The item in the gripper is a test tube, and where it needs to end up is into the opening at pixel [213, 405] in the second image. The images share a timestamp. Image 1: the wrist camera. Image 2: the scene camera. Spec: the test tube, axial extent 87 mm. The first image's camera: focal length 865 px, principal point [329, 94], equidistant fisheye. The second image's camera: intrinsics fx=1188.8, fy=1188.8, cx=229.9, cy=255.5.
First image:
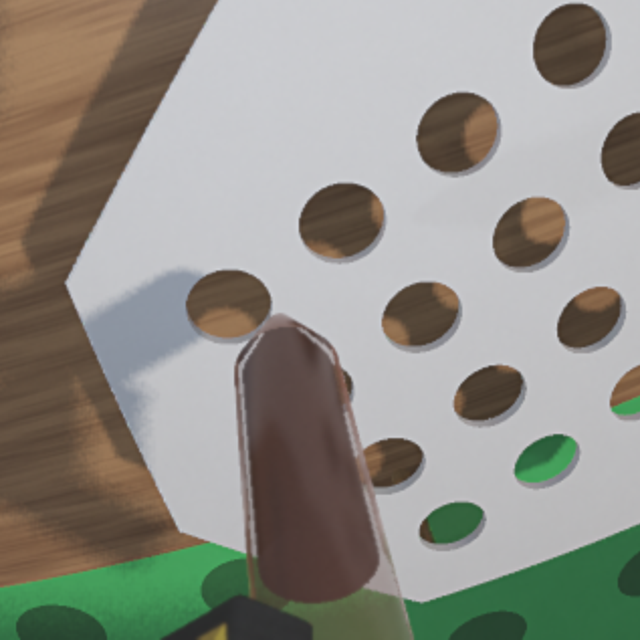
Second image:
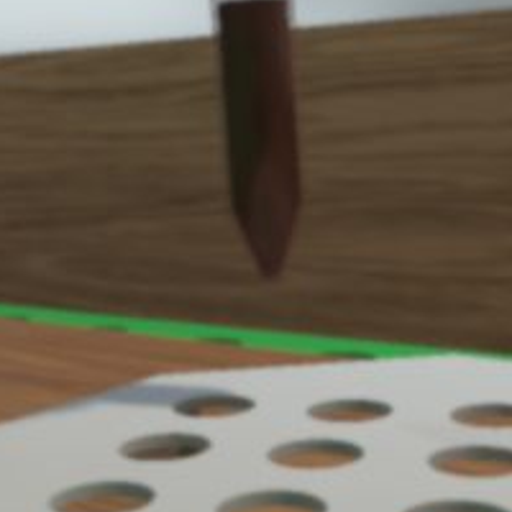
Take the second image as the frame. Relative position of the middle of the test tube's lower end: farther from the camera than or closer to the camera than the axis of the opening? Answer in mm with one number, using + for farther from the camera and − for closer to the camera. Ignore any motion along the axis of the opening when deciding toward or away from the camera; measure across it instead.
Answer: 0
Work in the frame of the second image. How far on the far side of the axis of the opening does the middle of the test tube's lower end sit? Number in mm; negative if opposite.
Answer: 0
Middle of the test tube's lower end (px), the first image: [279, 323]
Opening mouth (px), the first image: [229, 307]
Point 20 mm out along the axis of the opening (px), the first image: [235, 371]
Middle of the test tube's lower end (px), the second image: [272, 280]
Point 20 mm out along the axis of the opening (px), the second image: [207, 294]
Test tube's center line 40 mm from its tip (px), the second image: [255, 49]
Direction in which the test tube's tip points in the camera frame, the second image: [0.07, 0.99, 0.12]
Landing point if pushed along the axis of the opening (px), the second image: [277, 402]
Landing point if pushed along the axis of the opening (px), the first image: [266, 258]
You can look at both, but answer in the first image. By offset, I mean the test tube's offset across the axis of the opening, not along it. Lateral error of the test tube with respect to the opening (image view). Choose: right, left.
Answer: Right
